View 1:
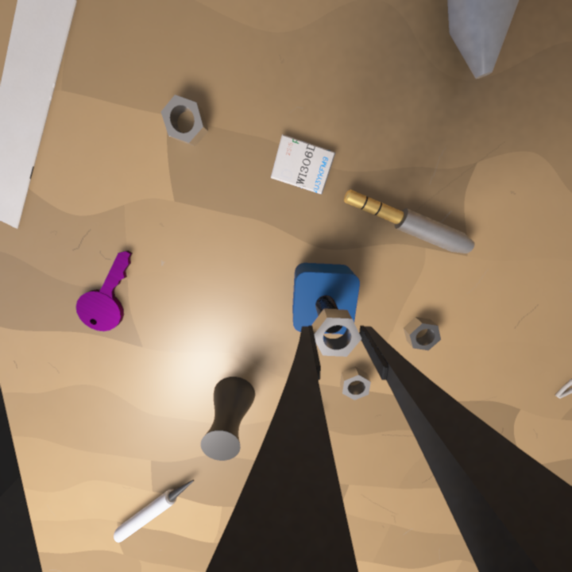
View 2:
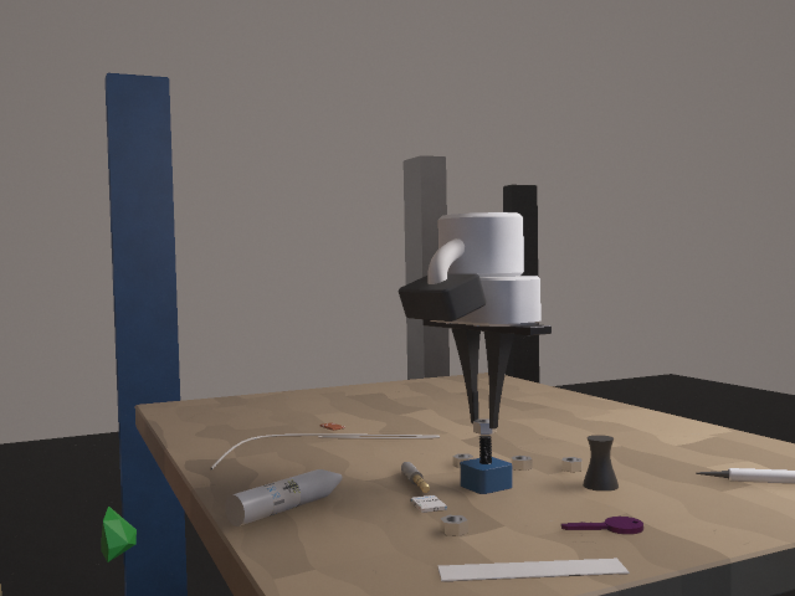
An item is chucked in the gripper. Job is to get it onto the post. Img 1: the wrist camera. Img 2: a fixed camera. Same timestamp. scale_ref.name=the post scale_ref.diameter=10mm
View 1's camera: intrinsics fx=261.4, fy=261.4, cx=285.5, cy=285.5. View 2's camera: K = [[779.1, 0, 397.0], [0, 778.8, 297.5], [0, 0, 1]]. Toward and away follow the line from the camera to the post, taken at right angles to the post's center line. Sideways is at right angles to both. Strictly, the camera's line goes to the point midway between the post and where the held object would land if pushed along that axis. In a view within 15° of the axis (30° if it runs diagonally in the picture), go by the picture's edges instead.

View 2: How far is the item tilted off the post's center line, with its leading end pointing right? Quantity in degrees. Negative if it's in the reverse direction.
0
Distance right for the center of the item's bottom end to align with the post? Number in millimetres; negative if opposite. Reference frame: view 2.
0.2
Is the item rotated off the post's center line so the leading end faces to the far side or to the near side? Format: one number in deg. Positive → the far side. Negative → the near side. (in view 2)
0
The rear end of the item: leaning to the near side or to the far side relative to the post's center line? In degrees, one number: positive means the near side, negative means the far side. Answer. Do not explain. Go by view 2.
0
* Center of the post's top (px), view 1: (332, 323)
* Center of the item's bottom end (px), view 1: (333, 327)
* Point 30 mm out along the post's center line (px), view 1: (347, 368)
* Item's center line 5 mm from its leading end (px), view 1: (335, 333)
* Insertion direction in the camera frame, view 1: [0.00, -0.32, 0.95]
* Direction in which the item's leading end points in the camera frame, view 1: [0.01, -0.32, 0.95]
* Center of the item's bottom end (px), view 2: (485, 432)
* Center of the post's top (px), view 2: (485, 436)
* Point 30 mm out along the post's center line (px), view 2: (484, 398)
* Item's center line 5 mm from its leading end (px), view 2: (485, 425)
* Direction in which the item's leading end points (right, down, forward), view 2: [0.02, 1.00, 0.06]
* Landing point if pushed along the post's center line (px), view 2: (485, 436)
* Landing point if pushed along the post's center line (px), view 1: (332, 323)
